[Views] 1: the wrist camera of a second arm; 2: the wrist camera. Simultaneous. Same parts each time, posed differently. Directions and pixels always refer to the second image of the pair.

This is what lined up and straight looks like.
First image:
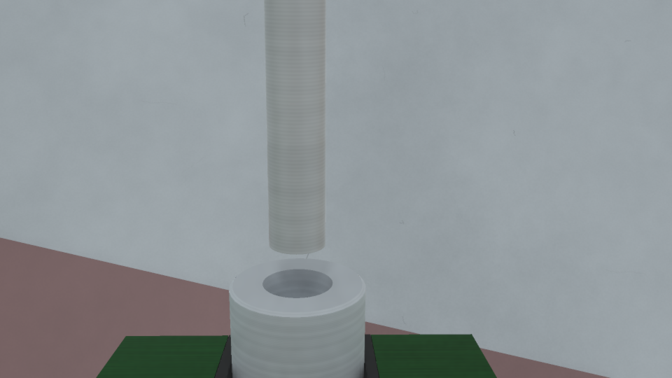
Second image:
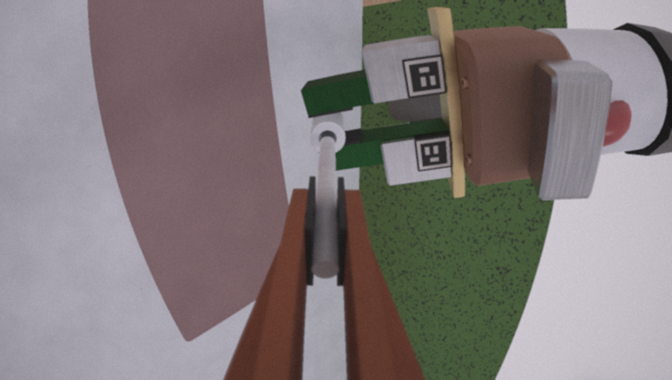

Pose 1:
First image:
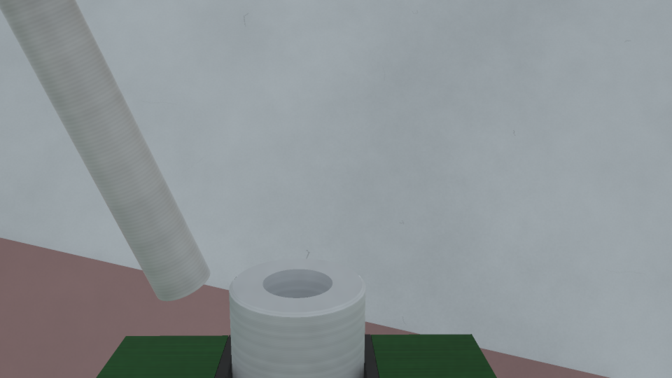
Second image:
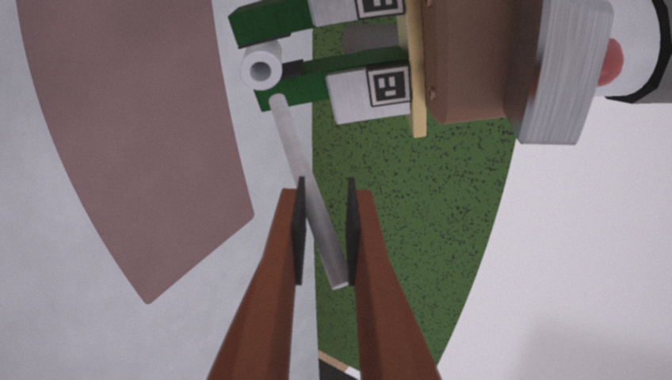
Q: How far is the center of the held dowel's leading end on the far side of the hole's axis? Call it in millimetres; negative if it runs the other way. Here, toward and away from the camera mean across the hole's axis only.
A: 10.4
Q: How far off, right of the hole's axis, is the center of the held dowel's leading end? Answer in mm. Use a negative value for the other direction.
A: 6.9

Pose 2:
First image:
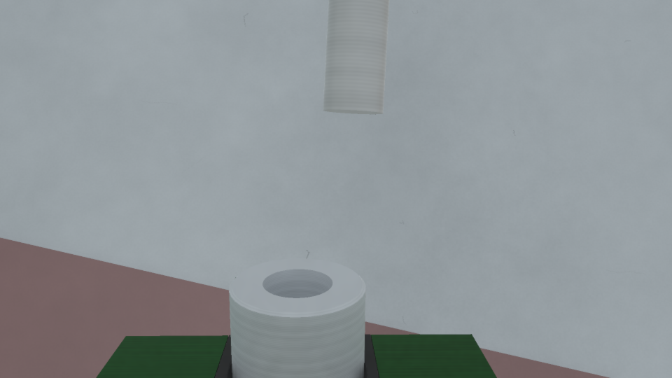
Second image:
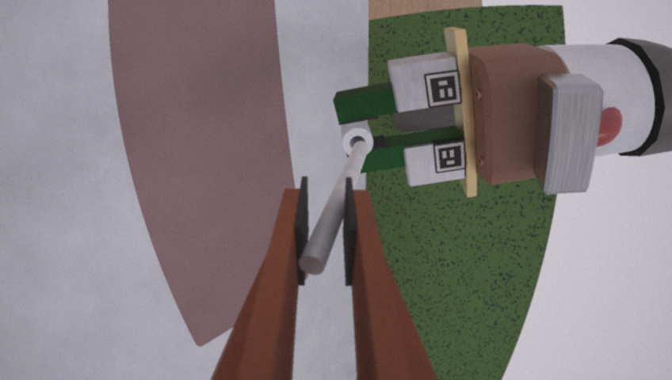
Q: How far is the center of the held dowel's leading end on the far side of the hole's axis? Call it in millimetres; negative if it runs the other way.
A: -5.9
